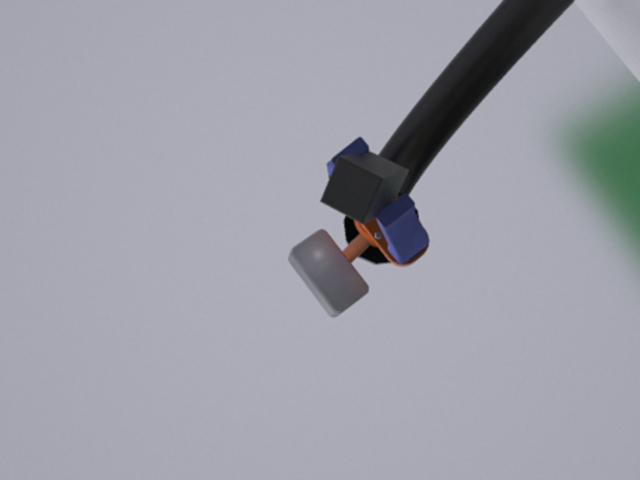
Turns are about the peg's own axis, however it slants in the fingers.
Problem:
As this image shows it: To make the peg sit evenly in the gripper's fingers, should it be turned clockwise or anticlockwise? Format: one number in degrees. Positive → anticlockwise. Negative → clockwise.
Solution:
-24

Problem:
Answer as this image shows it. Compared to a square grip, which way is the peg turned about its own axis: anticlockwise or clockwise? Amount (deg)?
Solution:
24 degrees anticlockwise
